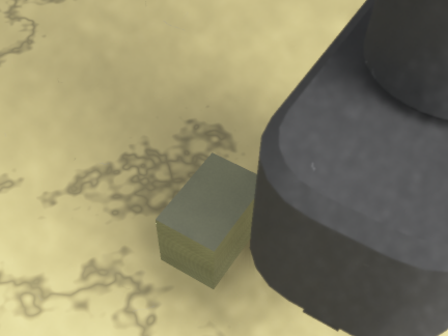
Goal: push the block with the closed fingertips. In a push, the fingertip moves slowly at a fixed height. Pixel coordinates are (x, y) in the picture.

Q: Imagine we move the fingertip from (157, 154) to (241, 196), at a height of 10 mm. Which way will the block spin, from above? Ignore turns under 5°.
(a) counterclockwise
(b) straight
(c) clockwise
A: c
